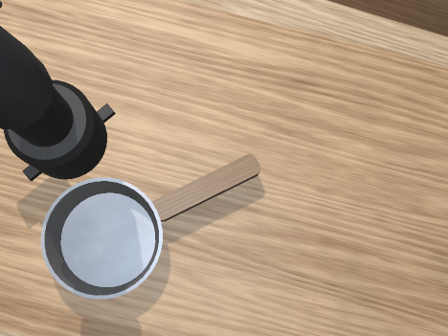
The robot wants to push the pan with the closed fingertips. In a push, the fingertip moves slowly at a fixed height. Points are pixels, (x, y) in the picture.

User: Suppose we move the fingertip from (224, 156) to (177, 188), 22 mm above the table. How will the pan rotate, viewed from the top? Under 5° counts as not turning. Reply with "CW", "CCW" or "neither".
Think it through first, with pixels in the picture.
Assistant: In the picture, it goes mostly left.
The center of mass is at (116, 234).
The push's line passes through the center of mass.
Pushing left, through the center of mass, slides it with almost no turn.
Answer: neither
